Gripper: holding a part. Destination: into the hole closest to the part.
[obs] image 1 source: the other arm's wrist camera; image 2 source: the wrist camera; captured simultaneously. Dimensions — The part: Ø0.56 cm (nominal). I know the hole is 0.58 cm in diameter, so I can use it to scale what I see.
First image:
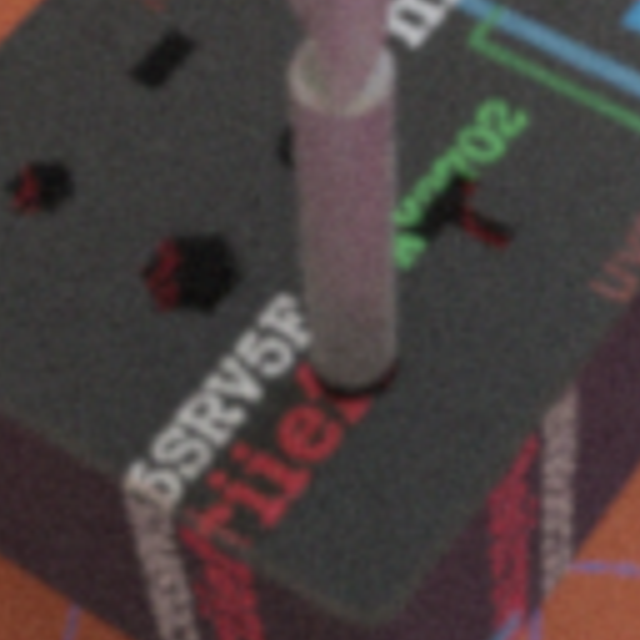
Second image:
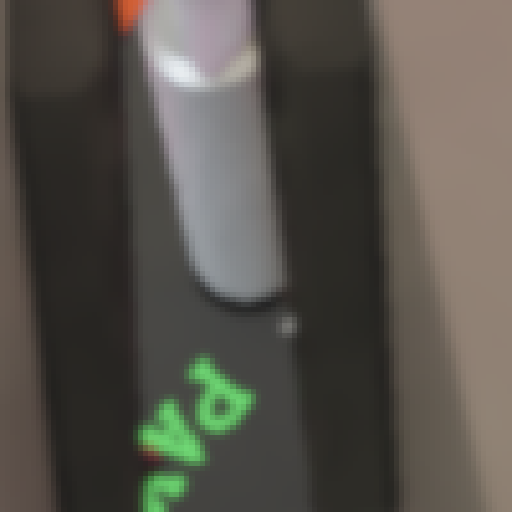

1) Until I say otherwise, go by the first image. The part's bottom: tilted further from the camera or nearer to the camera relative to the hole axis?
further
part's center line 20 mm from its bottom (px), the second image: (223, 109)
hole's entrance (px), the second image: (248, 253)
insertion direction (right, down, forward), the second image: [0.01, 0.41, 0.91]
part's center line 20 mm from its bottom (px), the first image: (346, 179)
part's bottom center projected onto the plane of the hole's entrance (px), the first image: (354, 363)
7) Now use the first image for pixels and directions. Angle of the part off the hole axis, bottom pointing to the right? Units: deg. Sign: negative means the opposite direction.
-2
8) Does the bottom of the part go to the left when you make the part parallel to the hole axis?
no
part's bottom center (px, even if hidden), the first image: (352, 351)
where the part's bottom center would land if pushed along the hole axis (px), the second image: (247, 253)
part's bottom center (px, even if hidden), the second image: (246, 247)
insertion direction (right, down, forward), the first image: [0.02, 0.62, 0.78]
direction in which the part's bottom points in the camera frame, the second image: [0.04, 0.48, 0.88]
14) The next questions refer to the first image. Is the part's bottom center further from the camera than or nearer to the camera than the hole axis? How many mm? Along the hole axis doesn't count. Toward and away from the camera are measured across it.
0 mm
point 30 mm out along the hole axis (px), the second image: (238, 88)
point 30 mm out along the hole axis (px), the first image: (320, 64)
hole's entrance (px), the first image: (352, 363)
